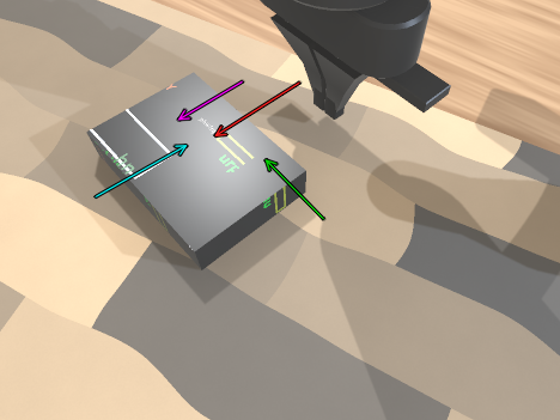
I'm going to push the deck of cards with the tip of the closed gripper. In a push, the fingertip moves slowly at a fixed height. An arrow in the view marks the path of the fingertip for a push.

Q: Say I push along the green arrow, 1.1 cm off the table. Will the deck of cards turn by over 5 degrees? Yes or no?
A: Yes
